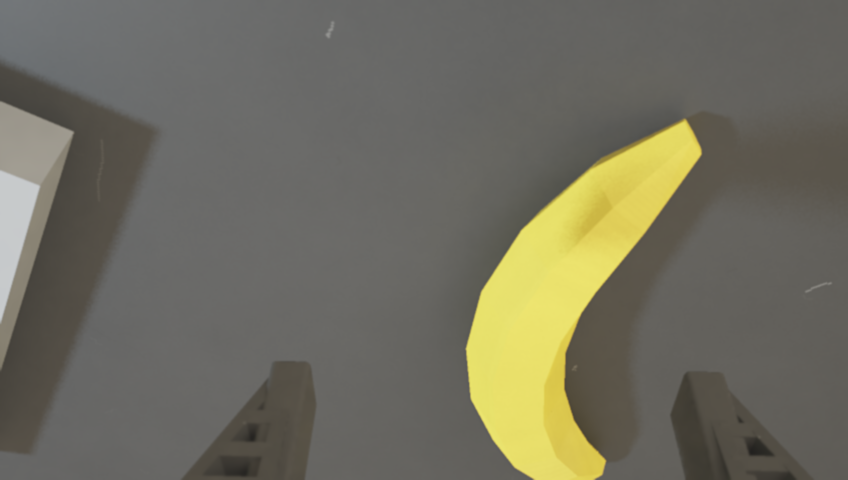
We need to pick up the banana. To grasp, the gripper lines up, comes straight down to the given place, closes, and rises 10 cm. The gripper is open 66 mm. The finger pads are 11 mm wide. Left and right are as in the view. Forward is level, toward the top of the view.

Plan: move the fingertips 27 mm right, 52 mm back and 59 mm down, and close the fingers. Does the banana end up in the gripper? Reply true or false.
true

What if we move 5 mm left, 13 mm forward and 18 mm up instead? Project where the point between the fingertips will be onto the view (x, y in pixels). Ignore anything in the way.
(469, 427)

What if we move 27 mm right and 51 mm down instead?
(603, 212)
